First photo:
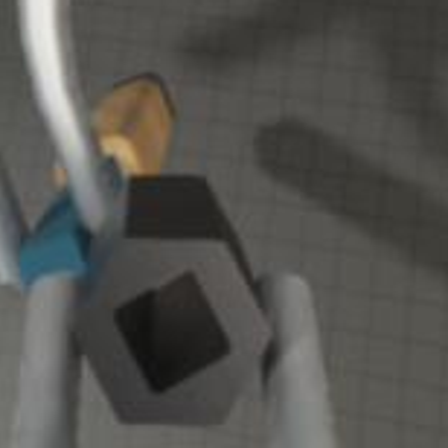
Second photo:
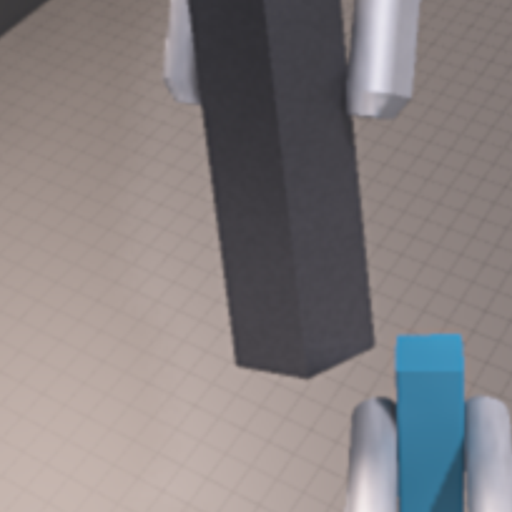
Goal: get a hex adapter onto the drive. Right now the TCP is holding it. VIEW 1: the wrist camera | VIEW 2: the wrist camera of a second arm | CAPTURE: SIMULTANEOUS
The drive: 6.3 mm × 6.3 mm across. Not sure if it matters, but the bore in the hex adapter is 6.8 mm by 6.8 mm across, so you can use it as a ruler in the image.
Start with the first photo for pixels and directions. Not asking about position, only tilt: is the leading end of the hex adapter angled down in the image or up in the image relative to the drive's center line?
Down

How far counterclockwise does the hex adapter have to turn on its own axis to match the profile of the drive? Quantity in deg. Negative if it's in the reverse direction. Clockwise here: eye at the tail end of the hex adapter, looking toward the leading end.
-7

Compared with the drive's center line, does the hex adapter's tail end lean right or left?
Right

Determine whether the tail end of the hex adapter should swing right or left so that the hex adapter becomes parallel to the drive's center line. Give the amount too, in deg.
Left, 3 degrees

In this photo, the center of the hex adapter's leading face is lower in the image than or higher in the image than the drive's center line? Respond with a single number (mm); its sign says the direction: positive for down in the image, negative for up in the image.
-3.6

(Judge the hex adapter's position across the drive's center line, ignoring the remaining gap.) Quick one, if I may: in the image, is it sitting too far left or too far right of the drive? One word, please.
right
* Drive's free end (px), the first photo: (54, 274)
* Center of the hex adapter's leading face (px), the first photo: (166, 241)
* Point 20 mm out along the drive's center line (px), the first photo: (26, 330)
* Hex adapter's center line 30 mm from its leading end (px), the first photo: (170, 310)
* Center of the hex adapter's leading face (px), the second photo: (304, 337)
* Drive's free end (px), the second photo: (429, 352)
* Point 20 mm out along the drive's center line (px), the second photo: (427, 154)
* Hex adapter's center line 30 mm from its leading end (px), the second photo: (269, 36)
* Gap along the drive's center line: 1.3 mm
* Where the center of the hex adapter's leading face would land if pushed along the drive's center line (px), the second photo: (305, 349)
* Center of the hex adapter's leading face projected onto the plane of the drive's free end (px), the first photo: (166, 238)

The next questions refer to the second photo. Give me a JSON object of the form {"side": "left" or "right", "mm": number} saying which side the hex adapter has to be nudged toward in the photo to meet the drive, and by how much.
{"side": "right", "mm": 11.7}

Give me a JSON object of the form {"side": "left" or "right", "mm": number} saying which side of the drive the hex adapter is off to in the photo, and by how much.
{"side": "left", "mm": 11.7}
